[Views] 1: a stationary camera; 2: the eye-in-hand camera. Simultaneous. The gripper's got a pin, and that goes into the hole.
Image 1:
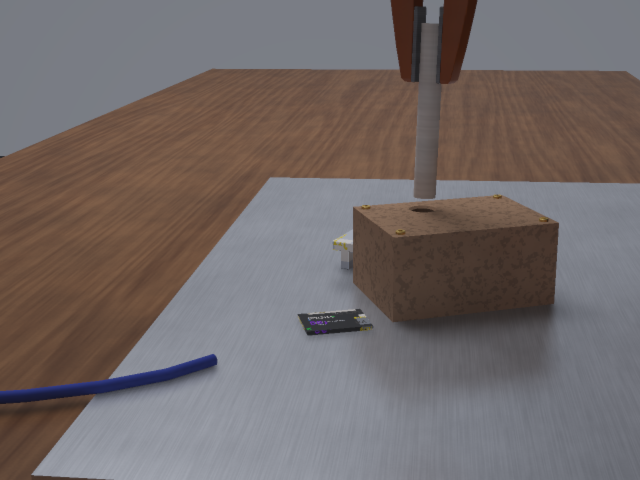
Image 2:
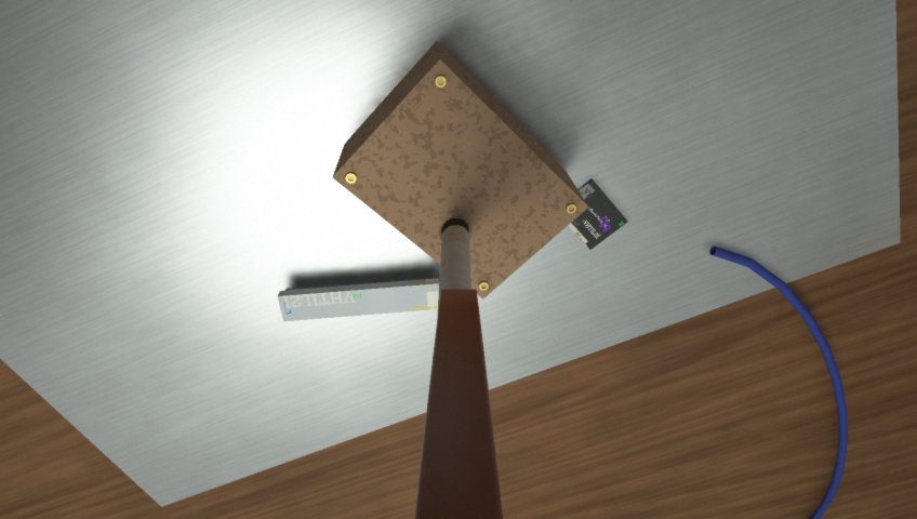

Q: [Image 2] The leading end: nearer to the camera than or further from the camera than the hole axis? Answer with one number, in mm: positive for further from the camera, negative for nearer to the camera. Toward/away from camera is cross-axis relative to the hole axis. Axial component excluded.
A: -1
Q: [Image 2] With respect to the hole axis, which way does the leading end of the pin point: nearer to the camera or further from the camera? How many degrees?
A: further, 1°
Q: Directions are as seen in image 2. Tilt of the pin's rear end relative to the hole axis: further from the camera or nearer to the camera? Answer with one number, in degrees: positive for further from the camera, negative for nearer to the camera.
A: -1
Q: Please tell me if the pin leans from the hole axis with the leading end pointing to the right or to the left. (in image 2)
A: right
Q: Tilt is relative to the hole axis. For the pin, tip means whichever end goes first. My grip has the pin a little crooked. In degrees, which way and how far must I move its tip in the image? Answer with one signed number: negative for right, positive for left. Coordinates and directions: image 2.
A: 4°
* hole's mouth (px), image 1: (422, 208)
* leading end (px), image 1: (424, 197)
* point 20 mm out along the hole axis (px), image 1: (423, 171)
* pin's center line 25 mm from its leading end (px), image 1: (426, 149)
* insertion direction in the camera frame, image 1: [0.01, 0.96, 0.28]
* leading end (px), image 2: (455, 237)
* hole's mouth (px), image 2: (455, 232)
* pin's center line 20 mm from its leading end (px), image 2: (455, 261)
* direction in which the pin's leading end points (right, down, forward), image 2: [0.00, -0.49, 0.87]
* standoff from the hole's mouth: 6 mm
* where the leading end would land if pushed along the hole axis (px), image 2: (454, 230)
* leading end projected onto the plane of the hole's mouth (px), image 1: (424, 209)
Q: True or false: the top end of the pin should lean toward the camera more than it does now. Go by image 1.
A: True
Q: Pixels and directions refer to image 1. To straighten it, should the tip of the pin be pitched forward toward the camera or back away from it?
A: The tip should be pitched back away from the camera.
